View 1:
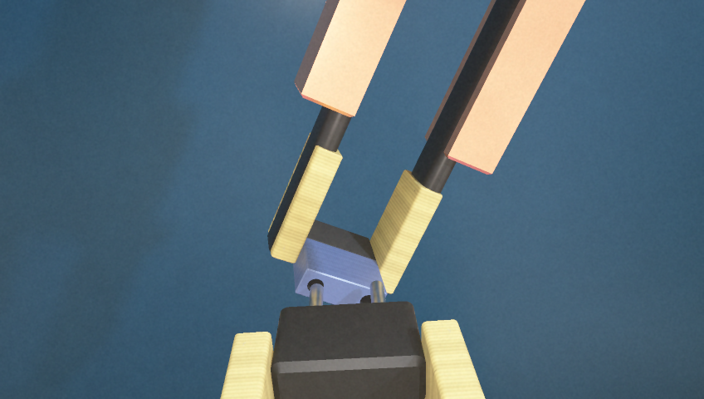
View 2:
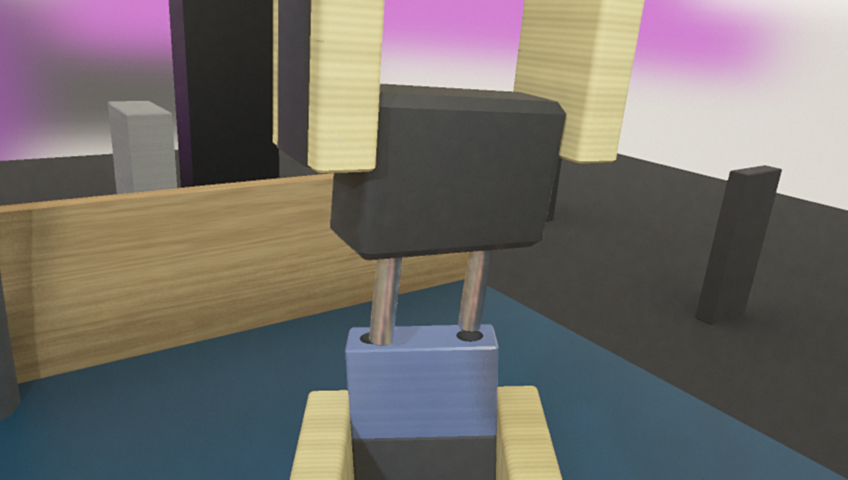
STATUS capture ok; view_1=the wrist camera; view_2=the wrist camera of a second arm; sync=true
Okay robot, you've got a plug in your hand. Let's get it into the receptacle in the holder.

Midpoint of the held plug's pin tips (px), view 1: (346,287)
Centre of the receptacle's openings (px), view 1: (342,293)
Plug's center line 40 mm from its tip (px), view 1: (348,374)
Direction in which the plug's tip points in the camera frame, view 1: [-0.01, -0.41, 0.91]
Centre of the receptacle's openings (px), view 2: (421,336)
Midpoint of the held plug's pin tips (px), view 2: (426,334)
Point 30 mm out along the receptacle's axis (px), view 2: (417,188)
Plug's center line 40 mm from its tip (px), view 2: (454,122)
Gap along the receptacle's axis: 3 mm
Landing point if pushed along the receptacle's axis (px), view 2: (426,347)
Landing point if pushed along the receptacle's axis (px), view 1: (345,282)

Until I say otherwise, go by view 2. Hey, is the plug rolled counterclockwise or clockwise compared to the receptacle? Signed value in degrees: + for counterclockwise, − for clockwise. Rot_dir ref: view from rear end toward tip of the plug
+27.9

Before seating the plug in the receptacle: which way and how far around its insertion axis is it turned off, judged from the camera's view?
counterclockwise 27.9°

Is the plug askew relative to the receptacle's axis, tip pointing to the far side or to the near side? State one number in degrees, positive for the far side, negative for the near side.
+0.5

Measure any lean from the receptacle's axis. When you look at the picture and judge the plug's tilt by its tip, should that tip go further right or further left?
The tip should go further right.

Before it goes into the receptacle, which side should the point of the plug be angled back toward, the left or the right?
It should be angled back toward the right.

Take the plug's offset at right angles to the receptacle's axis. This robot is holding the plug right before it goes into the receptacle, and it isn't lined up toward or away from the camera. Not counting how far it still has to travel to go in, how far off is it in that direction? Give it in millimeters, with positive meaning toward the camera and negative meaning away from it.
+5 mm

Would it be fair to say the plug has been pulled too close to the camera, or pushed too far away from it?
pulled

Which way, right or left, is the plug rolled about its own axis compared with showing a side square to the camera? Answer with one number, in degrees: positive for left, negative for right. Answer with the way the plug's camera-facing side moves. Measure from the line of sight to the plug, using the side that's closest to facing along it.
-32.4
